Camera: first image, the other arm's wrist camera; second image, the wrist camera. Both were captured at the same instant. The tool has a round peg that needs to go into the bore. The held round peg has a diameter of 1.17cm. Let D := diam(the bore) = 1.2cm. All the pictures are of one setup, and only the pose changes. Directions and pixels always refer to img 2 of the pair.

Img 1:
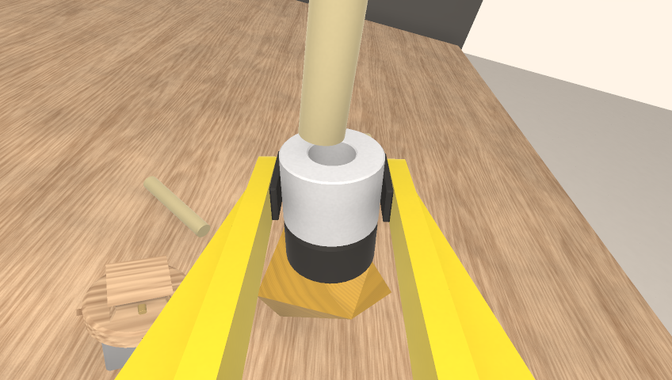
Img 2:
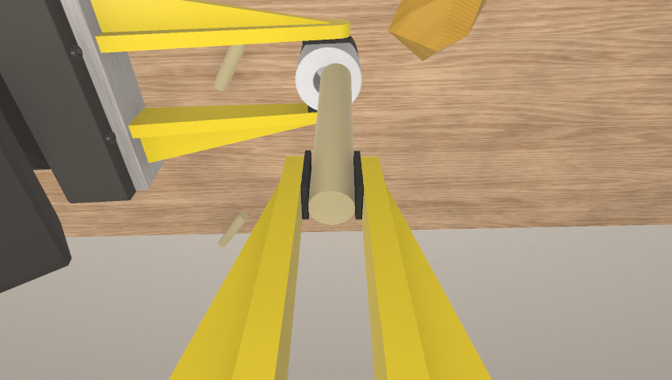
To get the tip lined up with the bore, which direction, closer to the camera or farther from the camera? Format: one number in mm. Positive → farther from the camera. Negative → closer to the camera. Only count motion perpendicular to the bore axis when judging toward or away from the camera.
3
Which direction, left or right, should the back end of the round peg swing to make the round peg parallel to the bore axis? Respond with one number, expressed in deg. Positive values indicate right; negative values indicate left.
1.0
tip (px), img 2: (335, 78)
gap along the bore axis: 4 mm

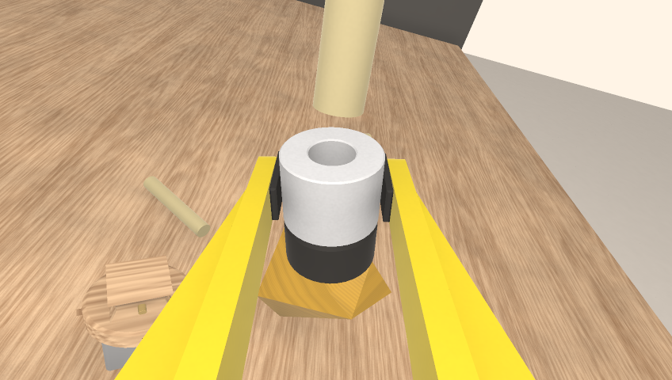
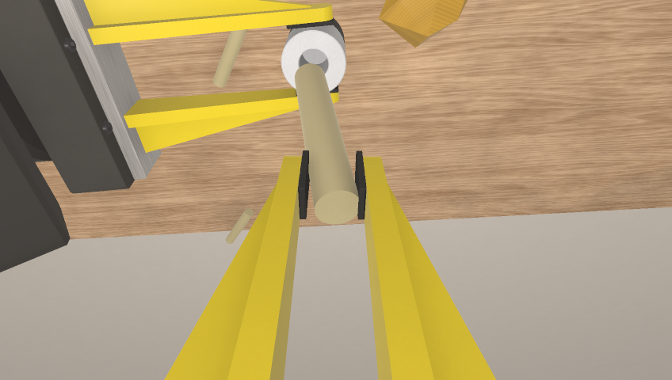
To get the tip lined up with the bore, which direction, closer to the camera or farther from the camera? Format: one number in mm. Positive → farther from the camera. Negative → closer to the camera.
-1
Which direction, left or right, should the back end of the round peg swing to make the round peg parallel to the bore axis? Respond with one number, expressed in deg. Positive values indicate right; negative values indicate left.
-9.1
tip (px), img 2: (309, 78)
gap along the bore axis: 12 mm

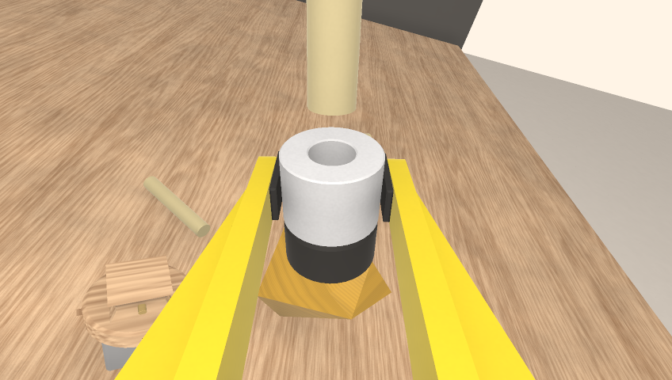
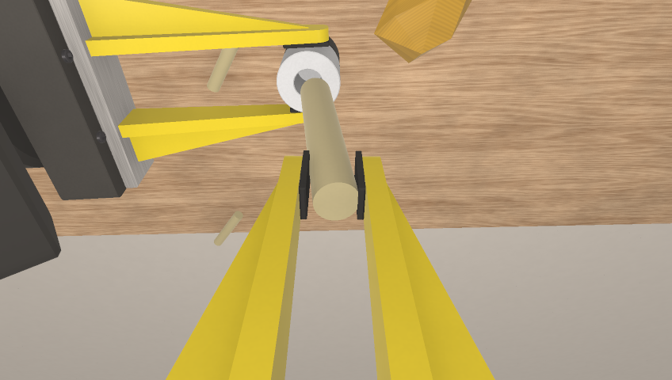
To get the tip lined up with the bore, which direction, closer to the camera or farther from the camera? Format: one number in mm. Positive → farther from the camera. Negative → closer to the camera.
1
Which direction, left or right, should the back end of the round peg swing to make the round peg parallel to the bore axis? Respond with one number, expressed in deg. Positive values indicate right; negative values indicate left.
-6.3
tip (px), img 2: (315, 92)
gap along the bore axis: 11 mm

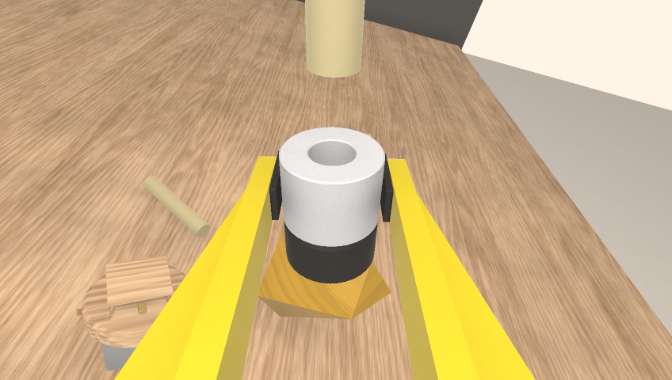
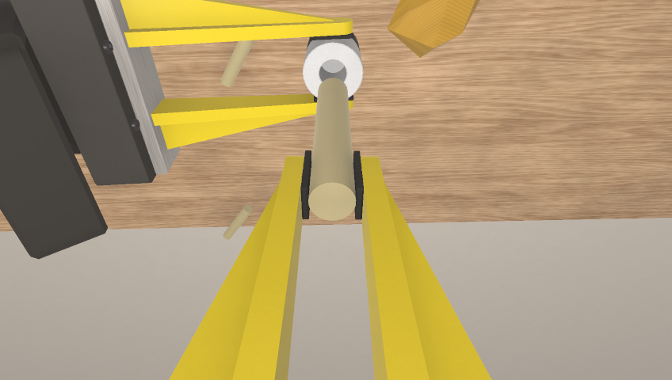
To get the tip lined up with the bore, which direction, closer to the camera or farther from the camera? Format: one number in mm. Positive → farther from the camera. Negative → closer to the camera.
0
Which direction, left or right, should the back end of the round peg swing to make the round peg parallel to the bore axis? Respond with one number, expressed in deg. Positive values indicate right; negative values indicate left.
0.0
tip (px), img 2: (332, 92)
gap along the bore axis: 21 mm

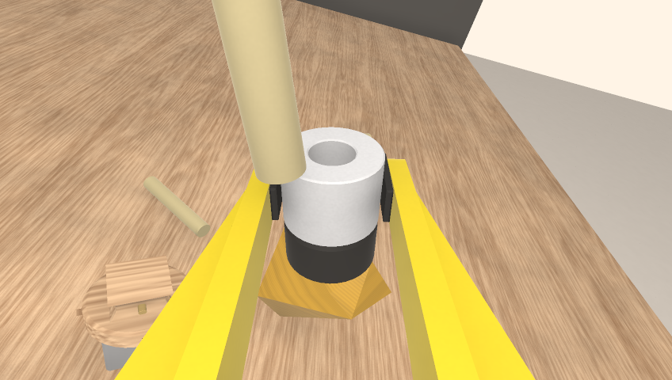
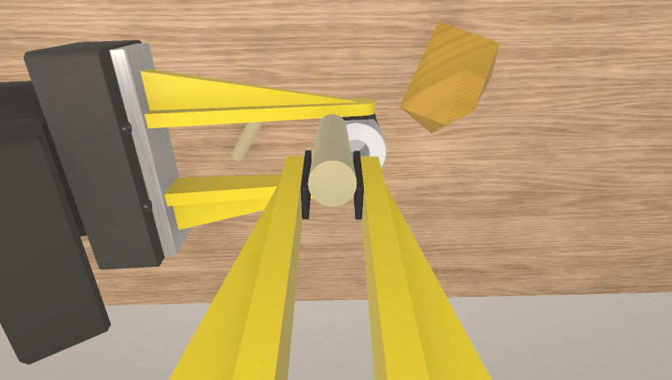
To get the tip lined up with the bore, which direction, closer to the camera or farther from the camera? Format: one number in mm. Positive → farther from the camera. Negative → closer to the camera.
12
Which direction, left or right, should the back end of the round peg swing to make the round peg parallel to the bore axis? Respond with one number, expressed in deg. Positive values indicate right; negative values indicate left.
-0.7
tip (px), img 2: (332, 128)
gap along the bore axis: 1 mm
